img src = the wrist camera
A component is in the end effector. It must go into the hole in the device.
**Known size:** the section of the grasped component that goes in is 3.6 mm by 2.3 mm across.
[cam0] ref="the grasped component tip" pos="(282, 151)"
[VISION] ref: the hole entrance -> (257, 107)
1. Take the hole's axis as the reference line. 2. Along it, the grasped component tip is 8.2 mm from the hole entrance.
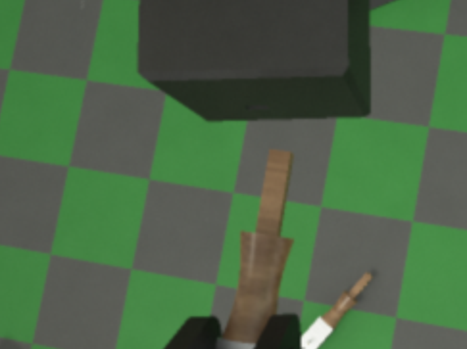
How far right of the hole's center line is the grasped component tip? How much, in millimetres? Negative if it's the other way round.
4.1

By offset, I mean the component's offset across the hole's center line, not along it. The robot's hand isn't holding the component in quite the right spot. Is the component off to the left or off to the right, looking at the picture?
It's off to the right.

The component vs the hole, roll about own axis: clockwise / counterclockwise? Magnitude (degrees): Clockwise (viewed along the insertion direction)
Unclear from this view: probably between 15° clockwise and 25° counterclockwise. A closer look or another angle would help.

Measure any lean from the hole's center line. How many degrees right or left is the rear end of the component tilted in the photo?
9° left.

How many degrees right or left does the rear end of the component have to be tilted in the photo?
9° right.

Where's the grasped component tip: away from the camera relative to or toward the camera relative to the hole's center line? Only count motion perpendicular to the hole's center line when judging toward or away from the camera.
toward
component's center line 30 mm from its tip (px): (251, 328)
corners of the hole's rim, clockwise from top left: (243, 106), (266, 105), (270, 109), (248, 109)
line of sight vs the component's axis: 82°
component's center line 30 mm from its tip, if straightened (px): (281, 330)
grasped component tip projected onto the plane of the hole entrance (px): (282, 104)
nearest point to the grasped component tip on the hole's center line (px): (257, 154)
